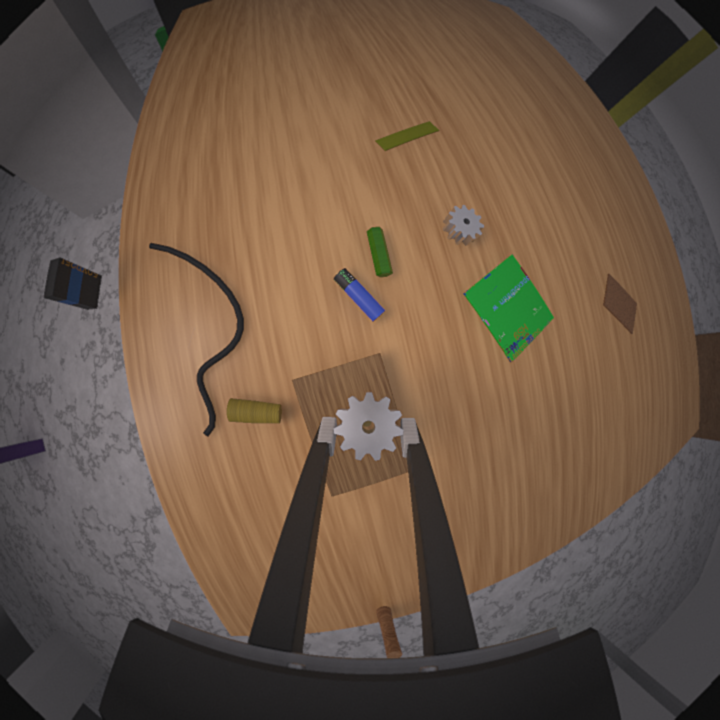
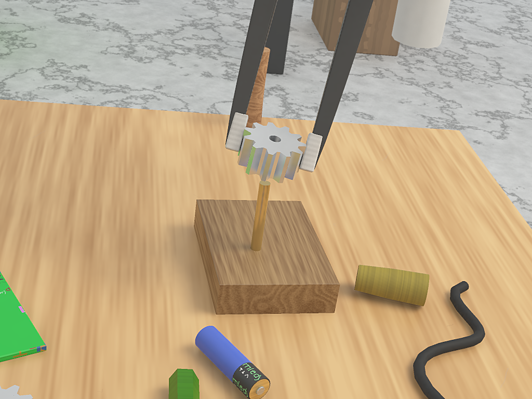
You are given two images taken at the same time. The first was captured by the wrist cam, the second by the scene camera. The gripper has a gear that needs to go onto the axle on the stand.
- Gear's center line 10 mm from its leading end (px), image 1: [368, 425]
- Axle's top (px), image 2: [265, 182]
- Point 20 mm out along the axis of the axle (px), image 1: [370, 427]
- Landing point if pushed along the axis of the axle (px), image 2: [265, 183]
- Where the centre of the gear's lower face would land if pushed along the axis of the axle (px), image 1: [366, 420]
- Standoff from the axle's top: 12.2 mm
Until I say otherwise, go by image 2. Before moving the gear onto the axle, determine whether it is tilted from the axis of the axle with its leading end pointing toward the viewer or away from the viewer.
Away
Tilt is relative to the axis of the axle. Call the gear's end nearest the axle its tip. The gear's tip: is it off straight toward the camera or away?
Away, by 5°.
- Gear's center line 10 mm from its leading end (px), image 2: [271, 150]
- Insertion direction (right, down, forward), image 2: [-0.12, 0.88, 0.47]
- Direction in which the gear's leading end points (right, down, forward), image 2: [-0.23, 0.81, 0.54]
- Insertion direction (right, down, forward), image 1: [-0.09, 0.03, 1.00]
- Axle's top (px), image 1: [366, 421]
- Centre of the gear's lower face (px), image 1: [368, 423]
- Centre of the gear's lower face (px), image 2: [267, 165]
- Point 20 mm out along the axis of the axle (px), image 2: [269, 152]
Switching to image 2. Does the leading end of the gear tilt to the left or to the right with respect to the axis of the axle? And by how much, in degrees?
7° left
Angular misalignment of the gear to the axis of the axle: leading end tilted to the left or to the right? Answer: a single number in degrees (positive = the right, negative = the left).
-7
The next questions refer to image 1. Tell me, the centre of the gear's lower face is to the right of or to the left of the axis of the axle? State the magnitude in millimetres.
0.1 mm left
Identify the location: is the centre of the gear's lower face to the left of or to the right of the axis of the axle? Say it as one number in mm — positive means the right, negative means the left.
-0.1
